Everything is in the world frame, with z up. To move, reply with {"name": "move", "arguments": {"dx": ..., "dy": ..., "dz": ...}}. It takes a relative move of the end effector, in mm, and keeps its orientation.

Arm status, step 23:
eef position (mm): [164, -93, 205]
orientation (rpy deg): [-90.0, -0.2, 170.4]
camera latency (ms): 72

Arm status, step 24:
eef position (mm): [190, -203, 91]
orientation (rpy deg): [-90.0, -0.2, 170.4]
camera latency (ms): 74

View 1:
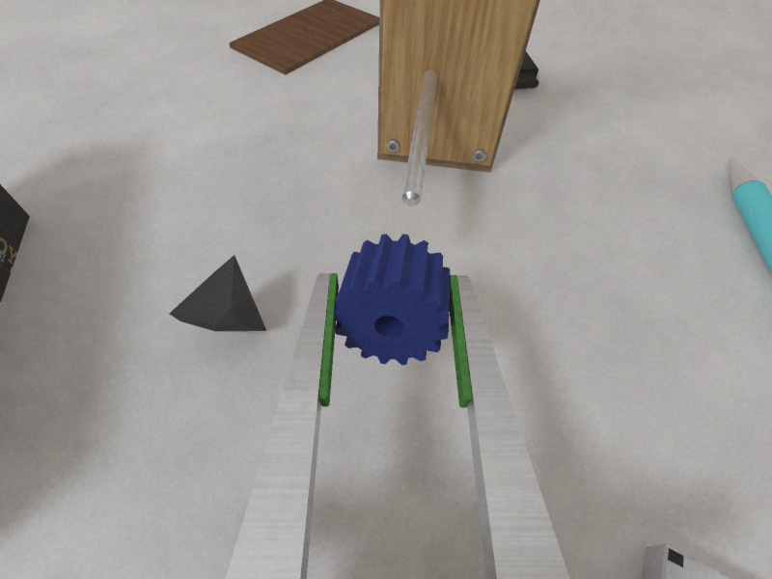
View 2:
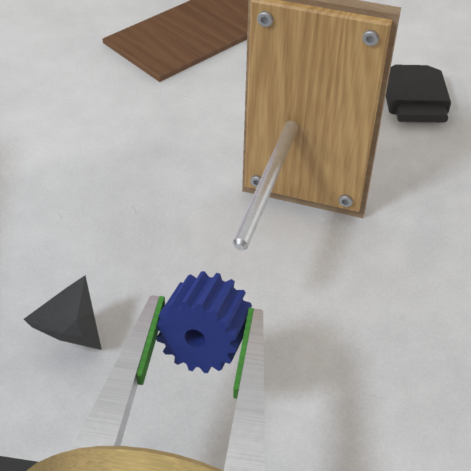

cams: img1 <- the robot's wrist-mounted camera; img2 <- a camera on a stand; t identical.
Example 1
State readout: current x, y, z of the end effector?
[190, -203, 91]
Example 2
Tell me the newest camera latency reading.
74 ms
